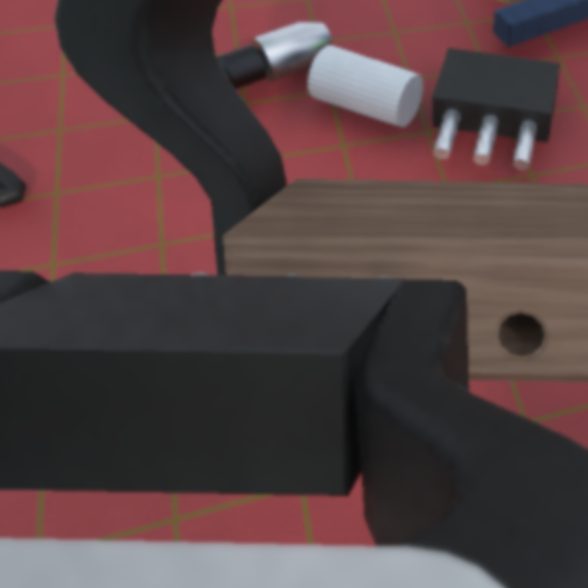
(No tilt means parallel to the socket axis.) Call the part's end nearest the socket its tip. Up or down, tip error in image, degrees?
Down 6°

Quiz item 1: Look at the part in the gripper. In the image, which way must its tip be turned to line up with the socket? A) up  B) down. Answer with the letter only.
A

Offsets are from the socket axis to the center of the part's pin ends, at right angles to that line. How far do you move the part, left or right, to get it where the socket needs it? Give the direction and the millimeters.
18 mm right

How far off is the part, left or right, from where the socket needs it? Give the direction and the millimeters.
18 mm left

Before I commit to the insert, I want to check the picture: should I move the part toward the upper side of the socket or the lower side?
Move it toward the lower side in the picture.

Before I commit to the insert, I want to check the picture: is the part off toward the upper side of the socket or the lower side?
It's off toward the upper side in the picture.
